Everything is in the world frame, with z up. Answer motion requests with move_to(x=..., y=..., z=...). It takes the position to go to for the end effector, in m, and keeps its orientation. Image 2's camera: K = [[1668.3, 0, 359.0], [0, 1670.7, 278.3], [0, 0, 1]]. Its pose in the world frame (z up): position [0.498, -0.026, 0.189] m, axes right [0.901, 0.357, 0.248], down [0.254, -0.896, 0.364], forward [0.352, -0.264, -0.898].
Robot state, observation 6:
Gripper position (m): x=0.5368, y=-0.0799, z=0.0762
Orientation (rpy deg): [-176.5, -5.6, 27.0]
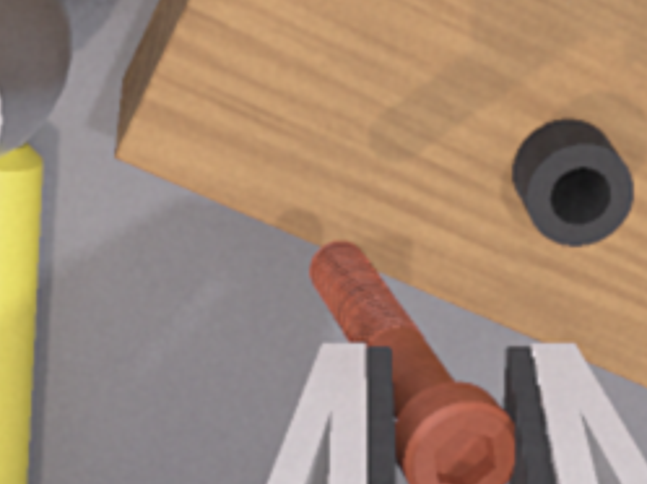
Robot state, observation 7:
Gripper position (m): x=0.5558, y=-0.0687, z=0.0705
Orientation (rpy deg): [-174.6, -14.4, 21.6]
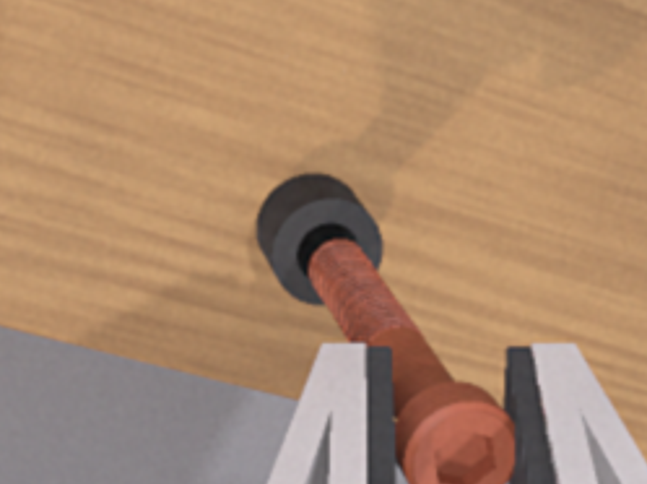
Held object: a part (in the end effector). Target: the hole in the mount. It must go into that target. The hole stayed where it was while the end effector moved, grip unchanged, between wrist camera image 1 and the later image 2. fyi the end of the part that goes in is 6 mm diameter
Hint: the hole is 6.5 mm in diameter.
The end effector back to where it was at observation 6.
move_to(x=0.5368, y=-0.0799, z=0.0762)
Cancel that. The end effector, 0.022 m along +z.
move_to(x=0.5558, y=-0.0687, z=0.0925)
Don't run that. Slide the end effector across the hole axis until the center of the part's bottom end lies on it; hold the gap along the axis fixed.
move_to(x=0.5557, y=-0.0687, z=0.0705)
